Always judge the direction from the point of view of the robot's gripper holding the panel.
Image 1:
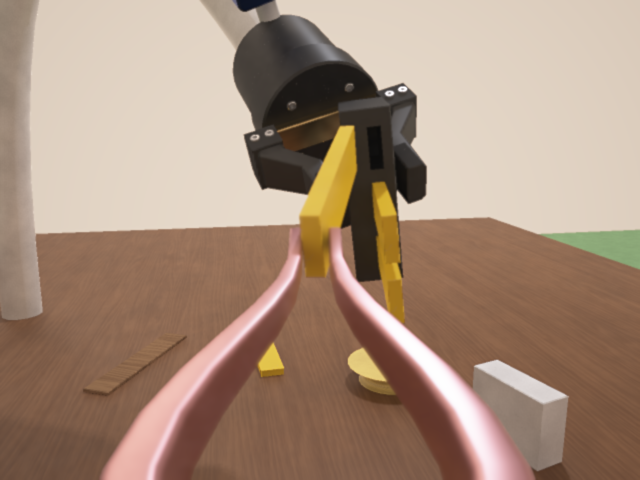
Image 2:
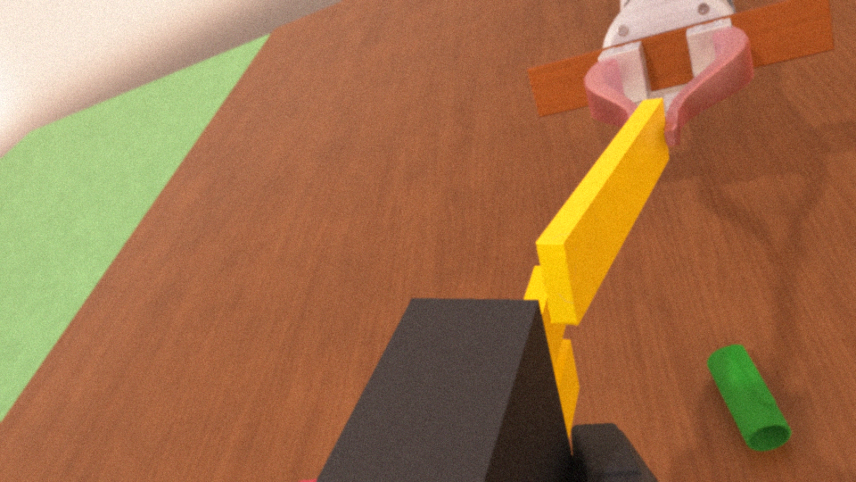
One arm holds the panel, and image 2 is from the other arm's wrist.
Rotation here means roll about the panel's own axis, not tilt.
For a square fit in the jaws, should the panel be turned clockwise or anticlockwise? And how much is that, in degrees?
5.1° clockwise
